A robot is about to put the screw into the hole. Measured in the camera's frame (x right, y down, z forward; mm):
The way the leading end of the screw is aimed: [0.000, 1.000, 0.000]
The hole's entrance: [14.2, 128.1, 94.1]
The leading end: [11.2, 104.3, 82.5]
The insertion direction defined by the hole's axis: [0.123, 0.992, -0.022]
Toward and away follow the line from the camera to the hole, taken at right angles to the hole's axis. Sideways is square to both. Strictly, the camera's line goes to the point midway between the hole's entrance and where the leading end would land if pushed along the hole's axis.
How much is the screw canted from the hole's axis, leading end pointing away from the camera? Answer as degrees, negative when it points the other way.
1.4

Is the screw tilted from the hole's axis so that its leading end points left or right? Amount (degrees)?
7.1° left

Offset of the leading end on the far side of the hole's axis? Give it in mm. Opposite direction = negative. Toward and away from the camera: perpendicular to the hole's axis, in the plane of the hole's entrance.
-12.2
